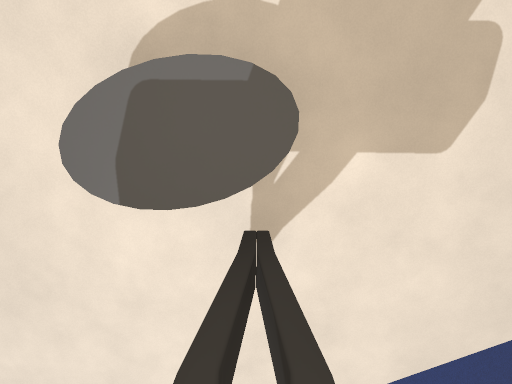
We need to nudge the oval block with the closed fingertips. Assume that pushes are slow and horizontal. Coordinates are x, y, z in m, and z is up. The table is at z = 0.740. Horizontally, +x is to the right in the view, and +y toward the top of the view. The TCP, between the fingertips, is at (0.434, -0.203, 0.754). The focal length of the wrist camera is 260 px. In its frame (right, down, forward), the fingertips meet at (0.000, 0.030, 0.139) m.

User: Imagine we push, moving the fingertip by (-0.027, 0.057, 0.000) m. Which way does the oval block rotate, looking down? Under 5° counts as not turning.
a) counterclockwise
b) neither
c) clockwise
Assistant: b

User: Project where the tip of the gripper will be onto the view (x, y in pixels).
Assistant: (198, 140)

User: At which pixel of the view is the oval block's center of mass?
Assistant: (191, 134)

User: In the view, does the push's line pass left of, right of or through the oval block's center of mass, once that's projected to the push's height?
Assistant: Through it

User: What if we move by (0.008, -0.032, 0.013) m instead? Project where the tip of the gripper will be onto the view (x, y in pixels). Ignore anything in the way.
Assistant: (271, 315)
